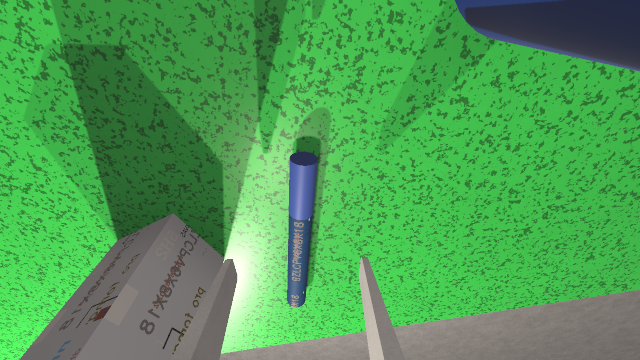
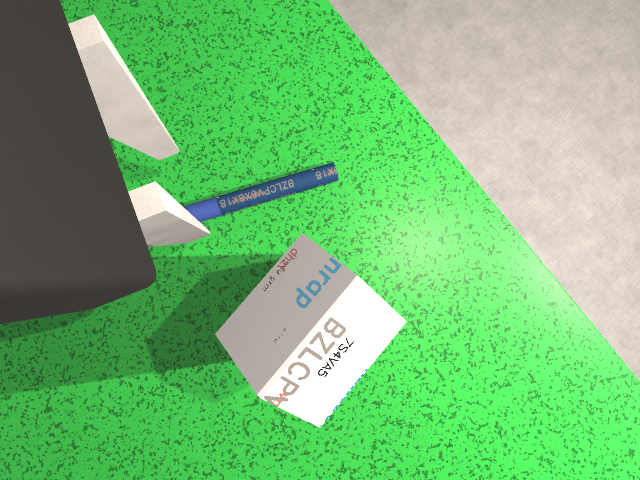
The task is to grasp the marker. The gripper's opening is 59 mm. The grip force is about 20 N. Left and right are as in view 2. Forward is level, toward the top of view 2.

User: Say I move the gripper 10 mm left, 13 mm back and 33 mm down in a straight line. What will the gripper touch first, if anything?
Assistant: Nothing
